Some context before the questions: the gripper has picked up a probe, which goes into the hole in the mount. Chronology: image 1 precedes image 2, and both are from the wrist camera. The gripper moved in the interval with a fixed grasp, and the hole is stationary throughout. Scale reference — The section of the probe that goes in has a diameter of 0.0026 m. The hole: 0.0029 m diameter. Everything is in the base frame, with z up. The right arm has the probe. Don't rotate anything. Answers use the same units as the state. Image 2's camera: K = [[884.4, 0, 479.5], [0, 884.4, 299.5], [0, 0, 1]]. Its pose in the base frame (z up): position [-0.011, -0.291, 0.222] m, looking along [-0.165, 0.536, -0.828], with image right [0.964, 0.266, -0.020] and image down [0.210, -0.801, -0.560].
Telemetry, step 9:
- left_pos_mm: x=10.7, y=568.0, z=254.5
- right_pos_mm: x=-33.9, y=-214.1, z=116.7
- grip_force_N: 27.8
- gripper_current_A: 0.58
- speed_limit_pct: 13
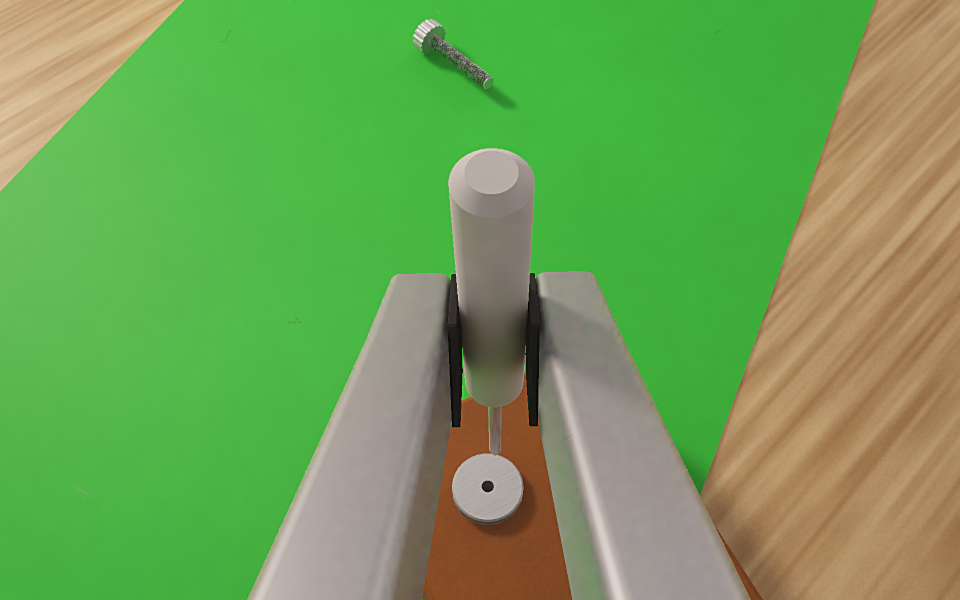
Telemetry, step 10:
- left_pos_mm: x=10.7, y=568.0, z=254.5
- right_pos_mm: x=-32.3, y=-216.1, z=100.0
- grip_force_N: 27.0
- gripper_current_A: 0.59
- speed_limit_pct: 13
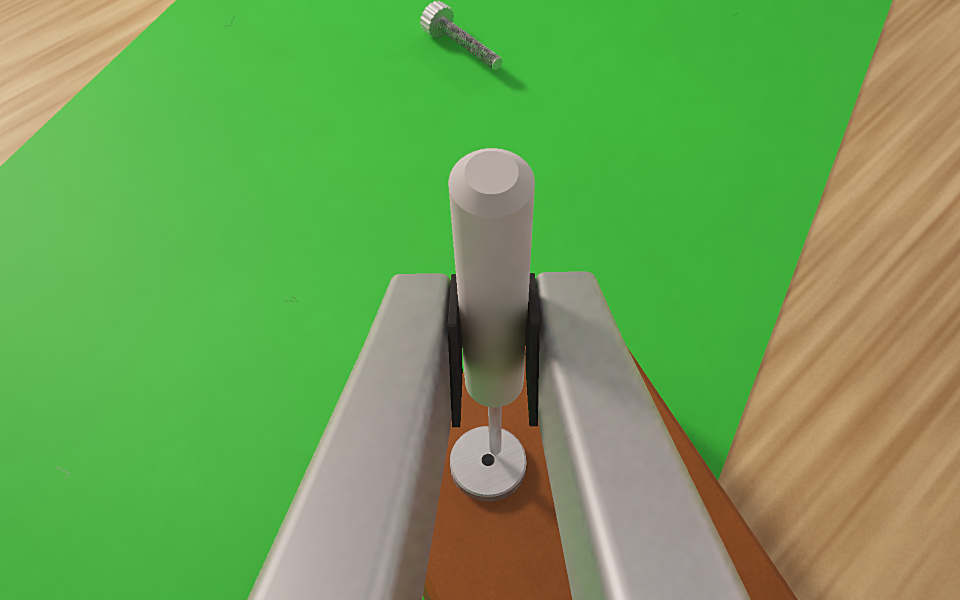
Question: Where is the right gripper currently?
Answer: x=-32.3, y=-216.1, z=100.0
